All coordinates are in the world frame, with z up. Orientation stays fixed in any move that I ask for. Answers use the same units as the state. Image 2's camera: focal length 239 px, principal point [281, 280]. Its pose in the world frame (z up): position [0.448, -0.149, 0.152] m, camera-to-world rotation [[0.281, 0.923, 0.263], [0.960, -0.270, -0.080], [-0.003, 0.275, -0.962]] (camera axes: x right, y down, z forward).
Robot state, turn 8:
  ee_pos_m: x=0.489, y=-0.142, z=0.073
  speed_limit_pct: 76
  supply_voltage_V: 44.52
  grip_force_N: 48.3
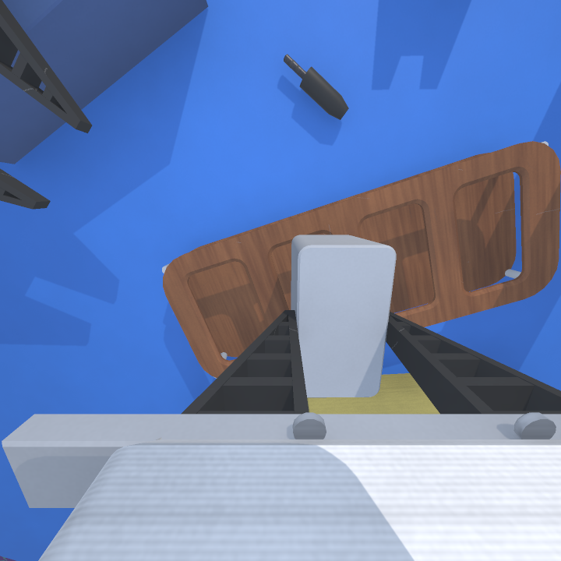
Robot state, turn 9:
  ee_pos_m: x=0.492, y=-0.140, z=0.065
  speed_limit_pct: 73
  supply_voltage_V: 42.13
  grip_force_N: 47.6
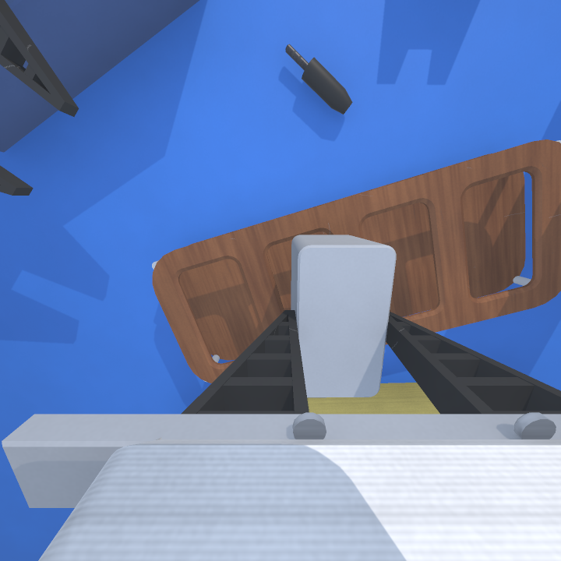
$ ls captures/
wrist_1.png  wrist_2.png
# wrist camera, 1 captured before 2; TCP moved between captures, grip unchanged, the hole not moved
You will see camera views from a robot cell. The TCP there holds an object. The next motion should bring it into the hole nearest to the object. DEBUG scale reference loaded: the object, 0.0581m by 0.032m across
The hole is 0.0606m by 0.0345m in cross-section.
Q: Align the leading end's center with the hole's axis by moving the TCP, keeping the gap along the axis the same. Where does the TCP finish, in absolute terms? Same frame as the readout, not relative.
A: x=0.493, y=-0.145, z=0.065
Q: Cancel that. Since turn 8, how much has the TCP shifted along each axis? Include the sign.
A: x=0.003, y=0.002, z=-0.008
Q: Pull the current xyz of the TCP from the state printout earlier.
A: x=0.492, y=-0.140, z=0.065
